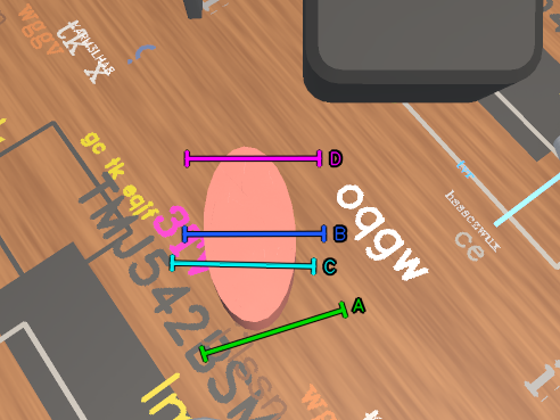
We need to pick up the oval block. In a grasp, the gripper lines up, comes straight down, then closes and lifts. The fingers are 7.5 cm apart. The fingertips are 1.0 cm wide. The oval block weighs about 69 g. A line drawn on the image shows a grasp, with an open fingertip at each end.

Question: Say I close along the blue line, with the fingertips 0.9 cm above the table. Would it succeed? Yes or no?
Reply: Yes
